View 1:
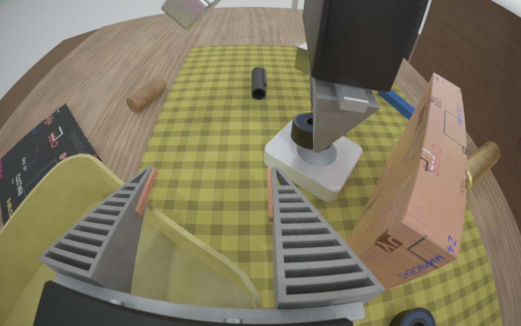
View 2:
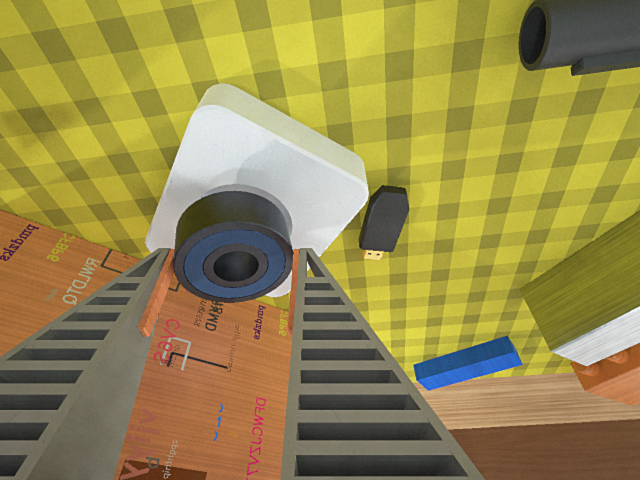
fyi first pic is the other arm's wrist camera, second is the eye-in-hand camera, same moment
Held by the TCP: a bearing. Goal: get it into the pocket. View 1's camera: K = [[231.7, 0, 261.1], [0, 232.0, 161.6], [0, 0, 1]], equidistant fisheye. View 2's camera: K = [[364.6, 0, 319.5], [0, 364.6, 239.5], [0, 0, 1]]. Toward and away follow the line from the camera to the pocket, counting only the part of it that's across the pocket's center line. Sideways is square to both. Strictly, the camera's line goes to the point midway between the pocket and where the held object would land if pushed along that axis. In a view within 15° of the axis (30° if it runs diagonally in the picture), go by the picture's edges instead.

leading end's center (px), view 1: (311, 137)
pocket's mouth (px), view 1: (317, 149)
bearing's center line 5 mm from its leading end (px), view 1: (312, 132)
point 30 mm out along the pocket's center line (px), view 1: (325, 121)
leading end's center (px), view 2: (233, 234)
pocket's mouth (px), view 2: (243, 224)
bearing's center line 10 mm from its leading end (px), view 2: (235, 258)
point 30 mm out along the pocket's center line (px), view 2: (226, 295)
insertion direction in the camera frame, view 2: [0.00, -0.69, 0.73]
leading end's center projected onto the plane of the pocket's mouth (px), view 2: (240, 209)
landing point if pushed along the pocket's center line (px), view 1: (308, 149)
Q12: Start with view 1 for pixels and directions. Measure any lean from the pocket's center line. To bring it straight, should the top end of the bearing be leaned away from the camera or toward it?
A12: Lean it 13 degrees toward the camera.
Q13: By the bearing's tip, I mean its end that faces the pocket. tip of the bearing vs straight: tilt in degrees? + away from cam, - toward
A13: -13°
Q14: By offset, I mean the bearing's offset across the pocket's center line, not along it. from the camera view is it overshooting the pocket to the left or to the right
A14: to the left
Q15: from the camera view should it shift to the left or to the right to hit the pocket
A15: to the right
